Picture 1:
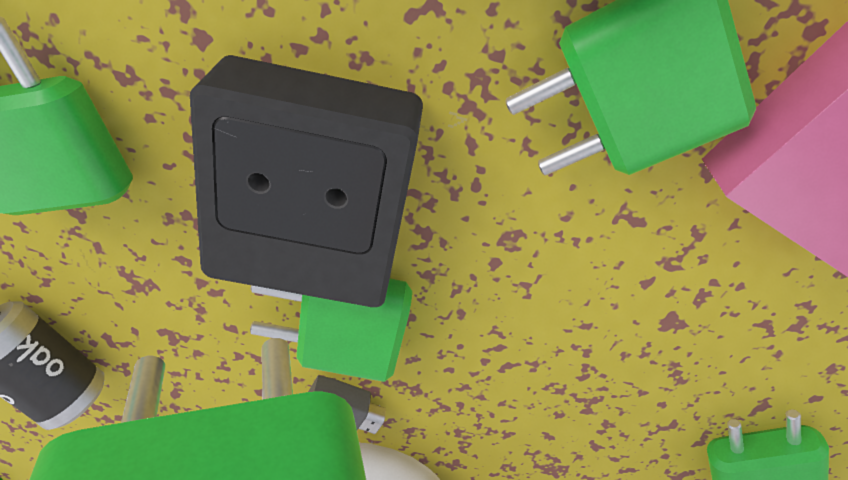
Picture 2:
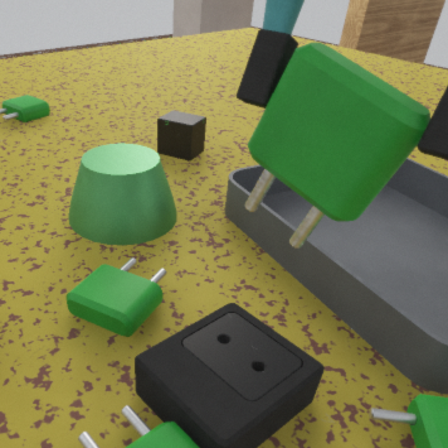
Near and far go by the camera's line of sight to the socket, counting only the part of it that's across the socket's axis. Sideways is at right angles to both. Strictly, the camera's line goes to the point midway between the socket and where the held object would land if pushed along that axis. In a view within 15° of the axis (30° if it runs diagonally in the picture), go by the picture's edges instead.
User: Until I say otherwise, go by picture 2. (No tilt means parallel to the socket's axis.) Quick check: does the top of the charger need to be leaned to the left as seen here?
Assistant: Yes.
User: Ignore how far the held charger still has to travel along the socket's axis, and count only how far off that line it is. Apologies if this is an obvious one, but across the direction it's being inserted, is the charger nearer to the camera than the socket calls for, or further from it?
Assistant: further
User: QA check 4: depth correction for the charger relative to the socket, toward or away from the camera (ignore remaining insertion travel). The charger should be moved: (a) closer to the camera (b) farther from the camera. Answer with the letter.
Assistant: a
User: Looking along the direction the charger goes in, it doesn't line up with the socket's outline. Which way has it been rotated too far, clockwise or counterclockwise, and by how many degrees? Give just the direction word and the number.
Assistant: counterclockwise 9
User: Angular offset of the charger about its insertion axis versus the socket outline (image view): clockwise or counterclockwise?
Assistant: counterclockwise
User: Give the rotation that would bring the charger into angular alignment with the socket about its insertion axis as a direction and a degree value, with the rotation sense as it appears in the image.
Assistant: clockwise 9 deg
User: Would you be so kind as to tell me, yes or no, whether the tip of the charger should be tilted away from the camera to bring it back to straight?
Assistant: No
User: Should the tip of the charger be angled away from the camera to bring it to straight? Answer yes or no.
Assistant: no
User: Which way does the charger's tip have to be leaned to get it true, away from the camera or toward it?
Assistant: Toward
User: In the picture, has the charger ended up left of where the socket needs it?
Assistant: No
